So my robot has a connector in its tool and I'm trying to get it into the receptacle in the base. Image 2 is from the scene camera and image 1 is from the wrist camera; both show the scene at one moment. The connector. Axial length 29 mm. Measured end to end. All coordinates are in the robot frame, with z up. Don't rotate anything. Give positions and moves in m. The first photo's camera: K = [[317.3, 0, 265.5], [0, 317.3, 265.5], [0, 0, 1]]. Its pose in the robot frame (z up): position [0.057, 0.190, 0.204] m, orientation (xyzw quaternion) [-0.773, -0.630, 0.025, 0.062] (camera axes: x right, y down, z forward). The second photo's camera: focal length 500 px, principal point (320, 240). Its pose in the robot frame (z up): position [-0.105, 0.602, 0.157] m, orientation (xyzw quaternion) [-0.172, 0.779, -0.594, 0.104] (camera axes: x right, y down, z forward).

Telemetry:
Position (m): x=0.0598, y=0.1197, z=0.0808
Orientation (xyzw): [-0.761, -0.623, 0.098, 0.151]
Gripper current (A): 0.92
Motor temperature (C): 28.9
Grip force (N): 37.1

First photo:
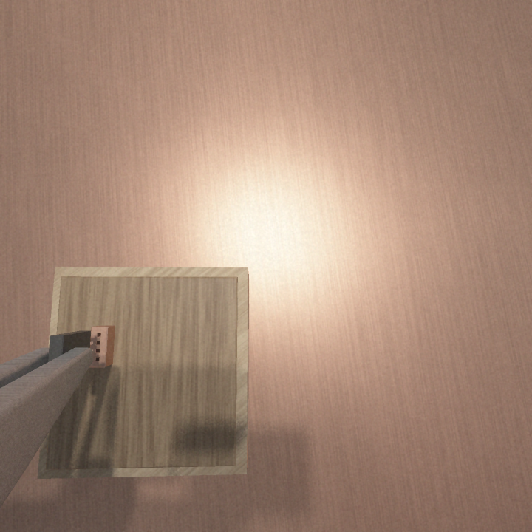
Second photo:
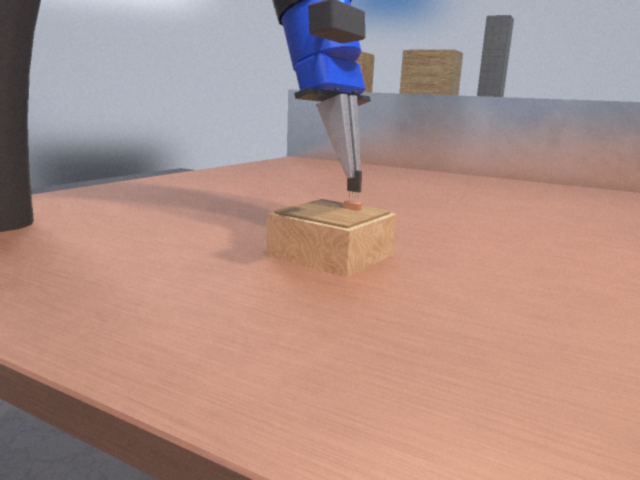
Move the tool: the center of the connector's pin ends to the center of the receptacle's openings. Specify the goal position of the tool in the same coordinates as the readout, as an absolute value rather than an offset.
x=0.0604, y=0.1203, z=0.0765
